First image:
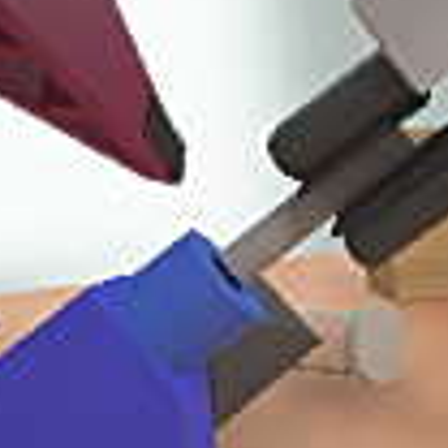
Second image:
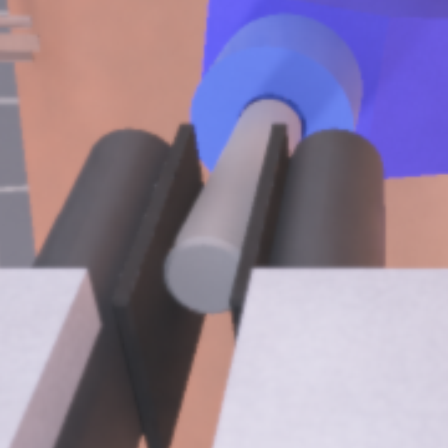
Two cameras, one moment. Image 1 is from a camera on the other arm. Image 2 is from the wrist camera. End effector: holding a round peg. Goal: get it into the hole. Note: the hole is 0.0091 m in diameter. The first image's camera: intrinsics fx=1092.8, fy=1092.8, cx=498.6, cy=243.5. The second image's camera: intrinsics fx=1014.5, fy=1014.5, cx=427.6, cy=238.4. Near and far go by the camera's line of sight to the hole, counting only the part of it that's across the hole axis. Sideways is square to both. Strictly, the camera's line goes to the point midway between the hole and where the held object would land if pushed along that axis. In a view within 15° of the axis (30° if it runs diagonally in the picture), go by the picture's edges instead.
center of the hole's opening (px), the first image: x=226, y=273
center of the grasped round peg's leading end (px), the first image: x=231, y=269
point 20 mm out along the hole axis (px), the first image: x=305, y=211
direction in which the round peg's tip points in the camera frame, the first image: [-0.79, 0.62, 0.00]
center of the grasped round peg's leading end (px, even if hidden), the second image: x=270, y=128
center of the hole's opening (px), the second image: x=272, y=127
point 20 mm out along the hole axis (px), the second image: x=248, y=181
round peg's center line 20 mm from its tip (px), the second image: x=247, y=183
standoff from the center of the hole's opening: 1.1 mm
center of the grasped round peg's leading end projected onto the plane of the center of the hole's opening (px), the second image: x=271, y=125
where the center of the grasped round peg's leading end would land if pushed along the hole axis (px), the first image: x=226, y=273
